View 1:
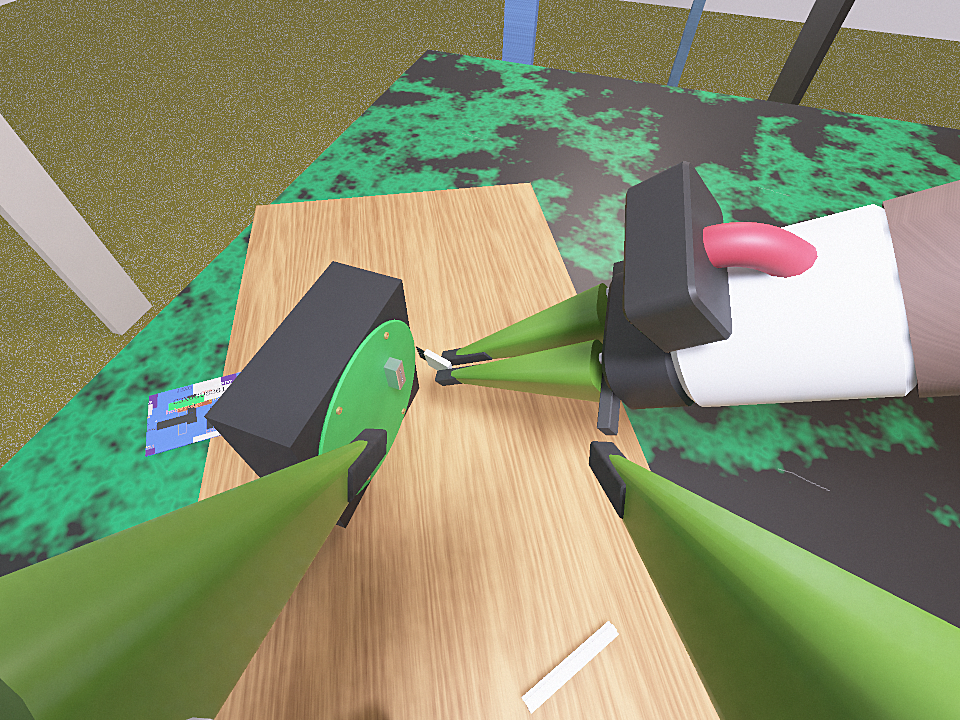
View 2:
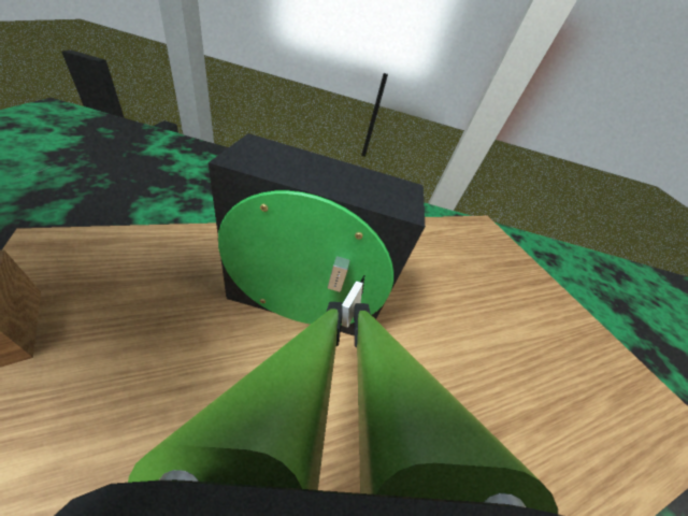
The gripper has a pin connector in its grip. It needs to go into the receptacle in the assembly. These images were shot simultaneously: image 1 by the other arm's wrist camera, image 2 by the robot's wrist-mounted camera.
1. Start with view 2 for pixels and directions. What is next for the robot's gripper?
Tilt the pin connector's back end 14 degrees right, pivoting on its tip. Turn it 11 degrees clockwise, as seen from its back end. Shift the pin connector 16 mm left and 8 mm away from the camera. Then slide it straight in.
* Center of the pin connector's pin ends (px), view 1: [417, 351]
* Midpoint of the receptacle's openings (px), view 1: [401, 375]
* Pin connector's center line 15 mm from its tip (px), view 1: [437, 362]
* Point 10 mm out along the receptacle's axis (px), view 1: [416, 380]
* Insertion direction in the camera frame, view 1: [-0.94, -0.28, 0.19]
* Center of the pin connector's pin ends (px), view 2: [363, 283]
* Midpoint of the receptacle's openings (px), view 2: [336, 279]
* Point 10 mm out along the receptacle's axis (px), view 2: [333, 291]
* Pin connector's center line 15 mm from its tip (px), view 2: [353, 302]
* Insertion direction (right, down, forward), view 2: [0.19, -0.65, 0.73]
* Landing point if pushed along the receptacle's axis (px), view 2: [364, 277]
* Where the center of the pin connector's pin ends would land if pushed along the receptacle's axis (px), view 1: [410, 349]
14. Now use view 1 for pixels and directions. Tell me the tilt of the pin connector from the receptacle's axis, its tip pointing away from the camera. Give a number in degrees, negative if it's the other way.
7
